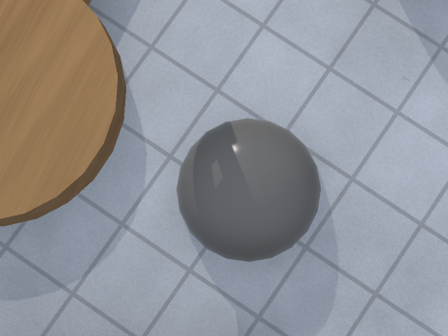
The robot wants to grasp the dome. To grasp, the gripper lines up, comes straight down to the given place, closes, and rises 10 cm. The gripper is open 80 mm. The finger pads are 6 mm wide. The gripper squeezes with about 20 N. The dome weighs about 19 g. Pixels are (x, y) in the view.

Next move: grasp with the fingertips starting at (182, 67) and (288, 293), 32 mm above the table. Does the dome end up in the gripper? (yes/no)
no
